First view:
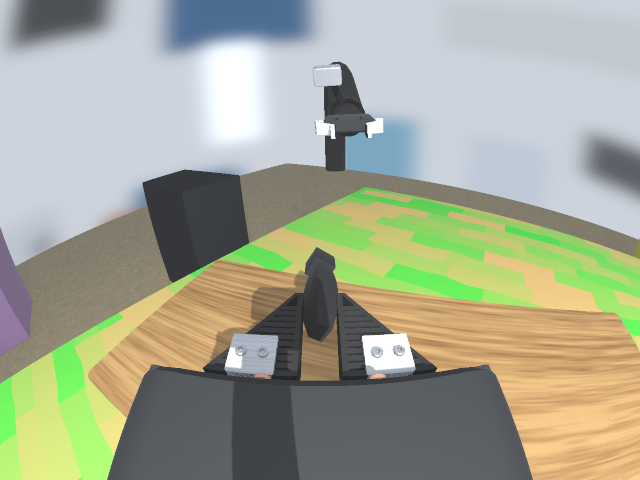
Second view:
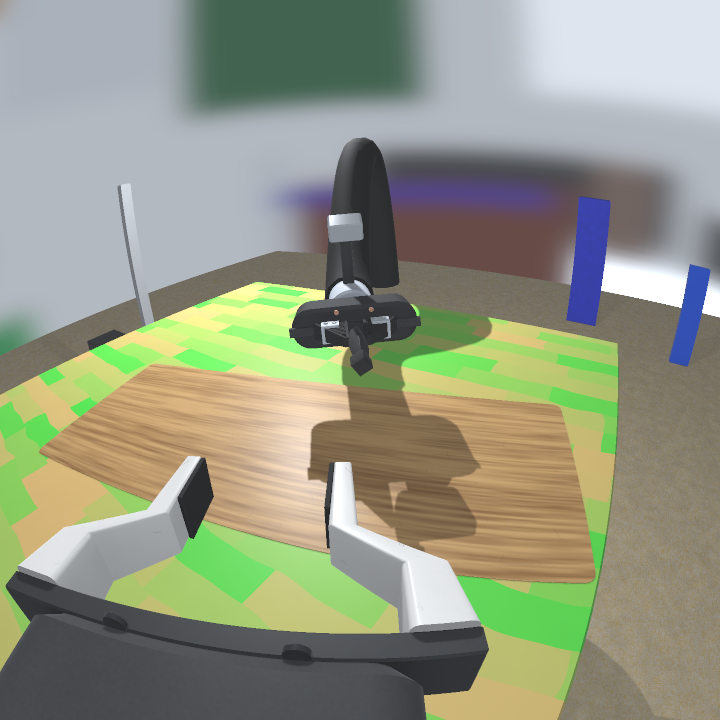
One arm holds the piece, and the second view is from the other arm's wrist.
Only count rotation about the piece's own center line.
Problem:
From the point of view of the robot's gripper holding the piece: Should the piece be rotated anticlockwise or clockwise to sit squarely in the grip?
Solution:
anticlockwise
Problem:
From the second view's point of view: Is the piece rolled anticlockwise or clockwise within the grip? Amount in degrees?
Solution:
anticlockwise, 32 degrees
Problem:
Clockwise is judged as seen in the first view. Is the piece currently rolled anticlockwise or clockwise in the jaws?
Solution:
clockwise
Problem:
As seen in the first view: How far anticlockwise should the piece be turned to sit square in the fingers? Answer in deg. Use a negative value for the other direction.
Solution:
32
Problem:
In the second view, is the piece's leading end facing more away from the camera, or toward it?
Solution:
toward
